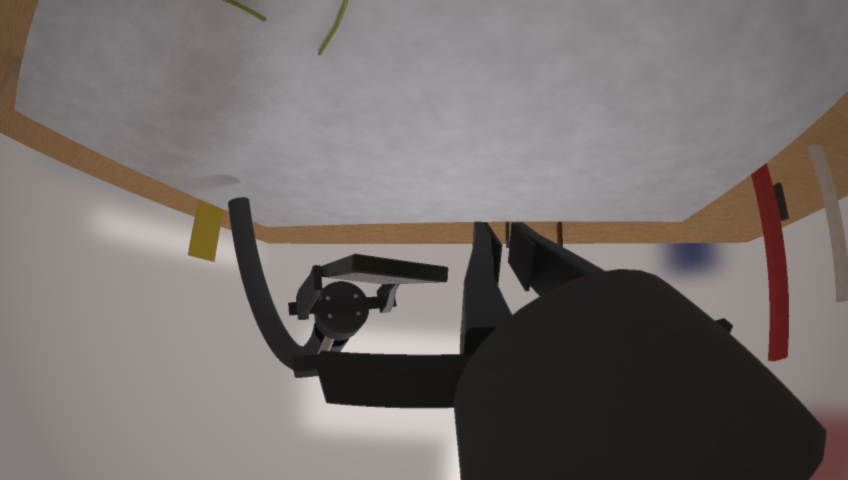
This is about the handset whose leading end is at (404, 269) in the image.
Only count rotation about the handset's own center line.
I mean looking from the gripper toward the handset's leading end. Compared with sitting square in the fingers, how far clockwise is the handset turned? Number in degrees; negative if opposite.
-10
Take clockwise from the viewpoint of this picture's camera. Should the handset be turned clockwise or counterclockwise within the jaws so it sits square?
counterclockwise
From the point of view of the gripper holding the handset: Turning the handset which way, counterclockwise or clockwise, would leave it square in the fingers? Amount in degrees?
10° clockwise
